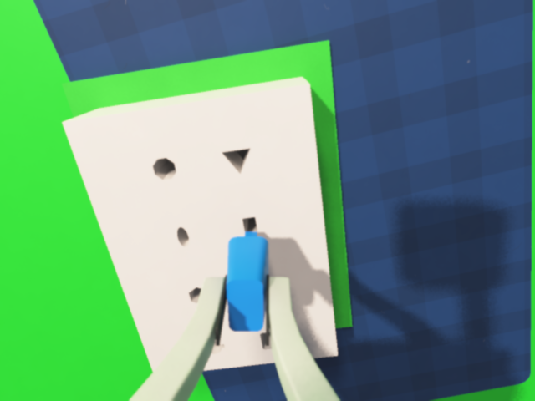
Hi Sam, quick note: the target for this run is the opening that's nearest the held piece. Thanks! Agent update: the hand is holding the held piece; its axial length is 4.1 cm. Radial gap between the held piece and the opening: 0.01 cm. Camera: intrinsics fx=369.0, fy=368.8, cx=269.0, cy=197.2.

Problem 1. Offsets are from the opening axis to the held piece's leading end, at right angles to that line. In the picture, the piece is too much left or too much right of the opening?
Too much right

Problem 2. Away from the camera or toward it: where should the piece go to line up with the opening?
Toward it

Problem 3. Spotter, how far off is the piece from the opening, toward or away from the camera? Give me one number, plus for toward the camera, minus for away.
-3 mm

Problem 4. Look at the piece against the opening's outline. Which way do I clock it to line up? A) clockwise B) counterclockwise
B
